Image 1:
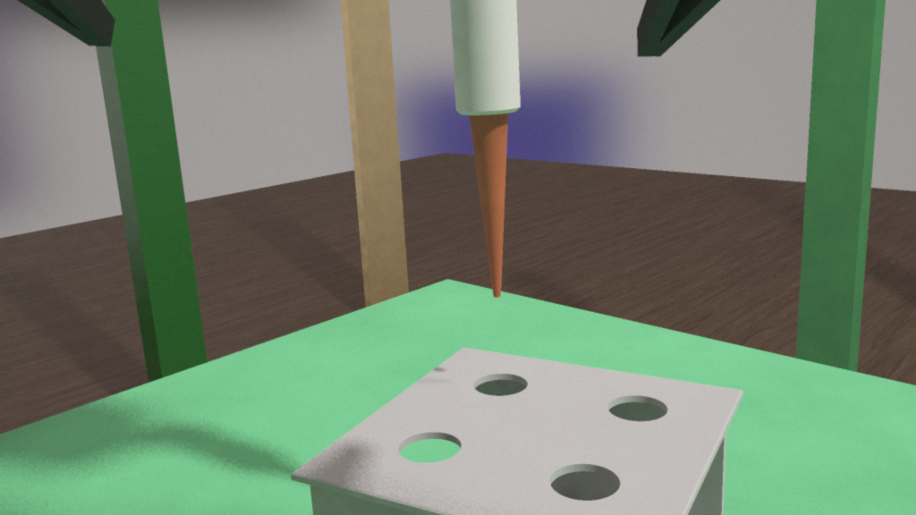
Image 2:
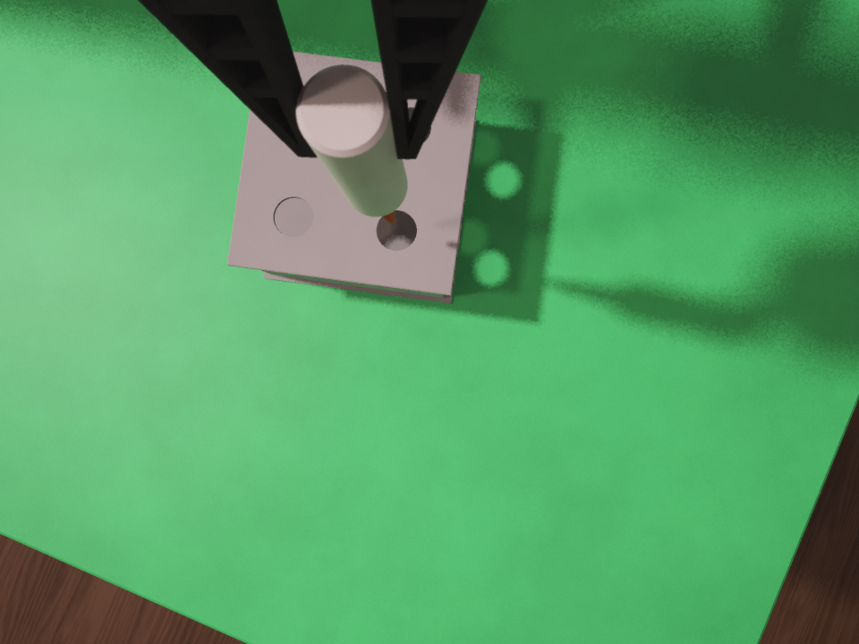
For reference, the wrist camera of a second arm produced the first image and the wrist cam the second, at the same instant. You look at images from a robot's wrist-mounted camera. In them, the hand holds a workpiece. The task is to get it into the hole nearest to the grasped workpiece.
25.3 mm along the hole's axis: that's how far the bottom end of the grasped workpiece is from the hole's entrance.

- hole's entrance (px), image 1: (500, 384)
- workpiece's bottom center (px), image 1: (497, 296)
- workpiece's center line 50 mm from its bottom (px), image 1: (488, 110)
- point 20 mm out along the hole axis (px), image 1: (497, 316)
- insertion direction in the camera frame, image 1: [0.05, 0.97, 0.25]
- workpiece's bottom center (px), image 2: (391, 220)
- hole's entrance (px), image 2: (396, 230)
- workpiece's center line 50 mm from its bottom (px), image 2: (376, 185)
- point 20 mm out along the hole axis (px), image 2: (391, 220)
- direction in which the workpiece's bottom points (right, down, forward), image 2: [0.02, 0.03, 1.00]
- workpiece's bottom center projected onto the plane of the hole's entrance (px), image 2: (397, 233)
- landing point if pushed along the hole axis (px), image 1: (500, 382)

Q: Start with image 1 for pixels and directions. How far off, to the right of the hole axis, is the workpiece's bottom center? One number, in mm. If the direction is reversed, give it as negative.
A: 0.0

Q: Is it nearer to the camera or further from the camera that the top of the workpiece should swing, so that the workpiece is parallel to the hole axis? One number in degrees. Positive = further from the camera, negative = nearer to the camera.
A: -0.1

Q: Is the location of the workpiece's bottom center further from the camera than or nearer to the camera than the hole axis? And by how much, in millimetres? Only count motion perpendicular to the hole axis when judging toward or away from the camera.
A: further, 1.0 mm

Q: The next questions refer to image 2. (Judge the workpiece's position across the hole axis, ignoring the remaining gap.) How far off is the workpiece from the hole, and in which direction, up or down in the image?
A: 1.0 mm down
